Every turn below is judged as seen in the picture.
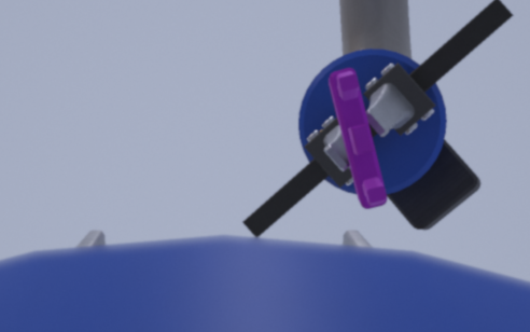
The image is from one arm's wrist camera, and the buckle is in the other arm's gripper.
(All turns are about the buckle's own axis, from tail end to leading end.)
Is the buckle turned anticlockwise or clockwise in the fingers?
clockwise
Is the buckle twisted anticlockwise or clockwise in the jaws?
clockwise
